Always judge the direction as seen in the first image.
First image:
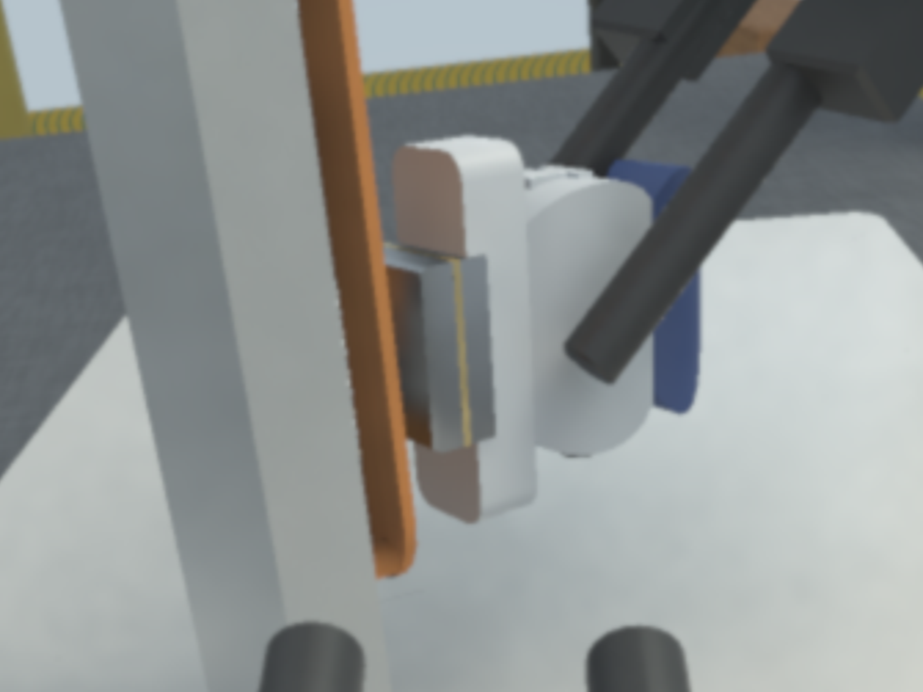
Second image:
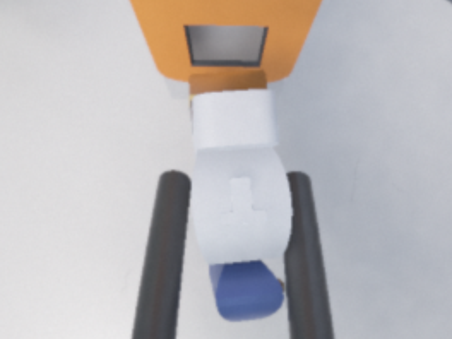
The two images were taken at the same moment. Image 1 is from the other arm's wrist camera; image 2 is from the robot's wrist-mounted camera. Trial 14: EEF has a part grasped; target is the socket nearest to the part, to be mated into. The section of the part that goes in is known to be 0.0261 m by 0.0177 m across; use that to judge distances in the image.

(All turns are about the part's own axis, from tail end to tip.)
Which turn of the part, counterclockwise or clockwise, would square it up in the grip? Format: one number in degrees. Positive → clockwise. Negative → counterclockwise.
5.3
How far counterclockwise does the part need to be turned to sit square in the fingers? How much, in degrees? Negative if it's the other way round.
-5.3
